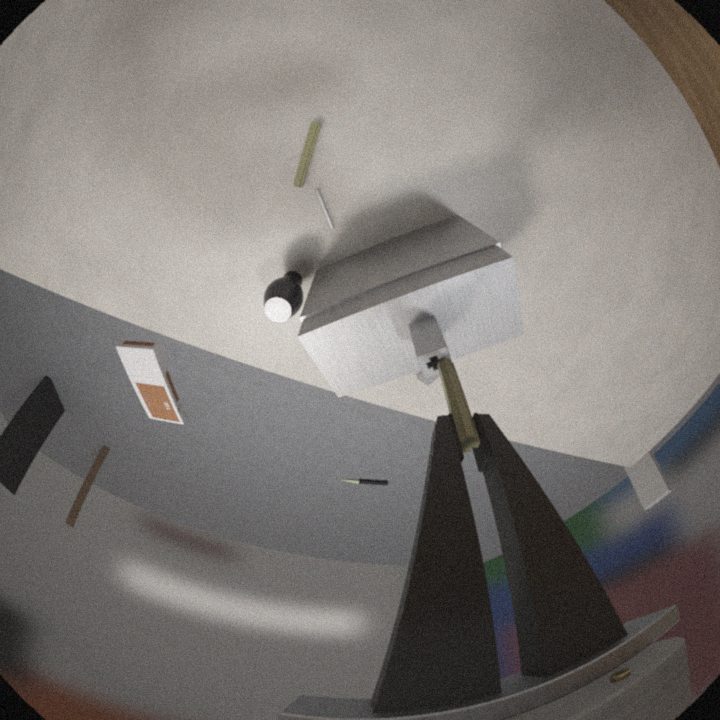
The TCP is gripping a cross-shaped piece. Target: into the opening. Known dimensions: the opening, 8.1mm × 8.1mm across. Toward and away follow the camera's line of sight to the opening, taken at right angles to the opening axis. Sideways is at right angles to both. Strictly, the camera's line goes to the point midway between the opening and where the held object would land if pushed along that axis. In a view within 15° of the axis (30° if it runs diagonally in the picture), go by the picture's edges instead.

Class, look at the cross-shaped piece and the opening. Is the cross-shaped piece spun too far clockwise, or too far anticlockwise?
clockwise
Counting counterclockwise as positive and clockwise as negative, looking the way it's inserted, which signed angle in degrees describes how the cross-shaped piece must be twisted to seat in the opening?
24°
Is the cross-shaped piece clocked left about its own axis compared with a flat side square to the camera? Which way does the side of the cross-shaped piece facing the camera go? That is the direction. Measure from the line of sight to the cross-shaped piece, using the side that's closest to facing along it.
no
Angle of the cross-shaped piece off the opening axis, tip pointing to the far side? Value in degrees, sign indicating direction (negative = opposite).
10
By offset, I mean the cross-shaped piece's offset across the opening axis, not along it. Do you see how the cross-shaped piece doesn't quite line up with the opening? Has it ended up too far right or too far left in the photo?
It's ended up too far right.
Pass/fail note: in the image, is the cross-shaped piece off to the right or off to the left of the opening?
Off to the right
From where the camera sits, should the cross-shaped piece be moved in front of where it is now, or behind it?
in front
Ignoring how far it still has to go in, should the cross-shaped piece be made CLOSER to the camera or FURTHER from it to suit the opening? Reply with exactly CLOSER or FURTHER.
CLOSER
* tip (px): (445, 364)
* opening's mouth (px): (435, 363)
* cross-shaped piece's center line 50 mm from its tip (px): (467, 439)
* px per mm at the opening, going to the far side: 1.6
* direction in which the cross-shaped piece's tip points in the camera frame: [0.09, -0.48, 0.87]
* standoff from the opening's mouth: 1 mm
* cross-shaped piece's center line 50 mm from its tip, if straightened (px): (473, 453)
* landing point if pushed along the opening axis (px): (445, 363)
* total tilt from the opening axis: 10°
